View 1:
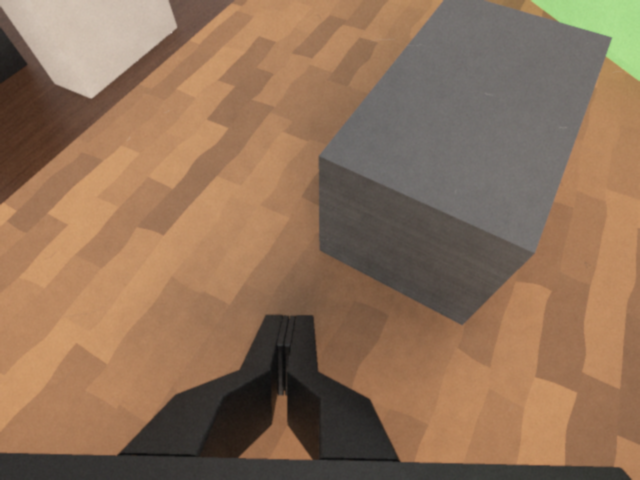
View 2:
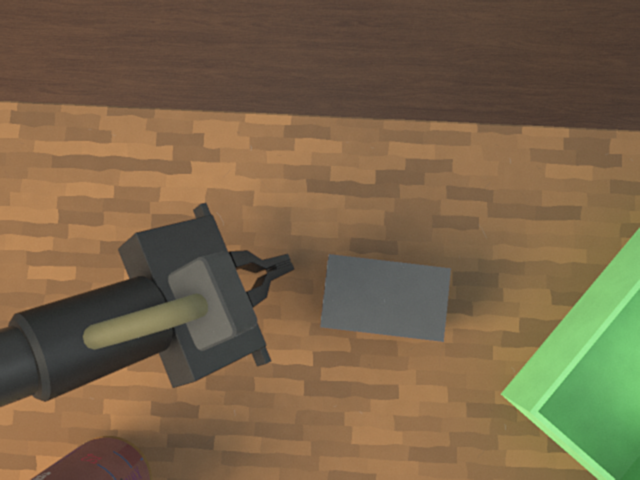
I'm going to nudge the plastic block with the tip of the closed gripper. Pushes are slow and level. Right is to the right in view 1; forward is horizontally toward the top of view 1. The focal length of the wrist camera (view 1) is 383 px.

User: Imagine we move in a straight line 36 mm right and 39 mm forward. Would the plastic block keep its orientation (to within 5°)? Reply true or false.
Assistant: true
